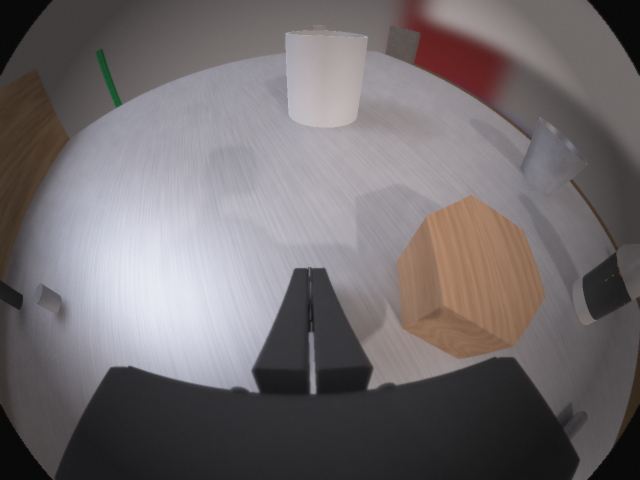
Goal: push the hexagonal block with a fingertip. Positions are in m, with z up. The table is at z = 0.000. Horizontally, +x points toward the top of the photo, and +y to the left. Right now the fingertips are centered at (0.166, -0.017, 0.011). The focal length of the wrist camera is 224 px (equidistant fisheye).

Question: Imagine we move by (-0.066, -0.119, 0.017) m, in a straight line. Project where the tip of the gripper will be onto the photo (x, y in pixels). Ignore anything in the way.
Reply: (532, 368)

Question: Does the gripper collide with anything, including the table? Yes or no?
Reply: Yes
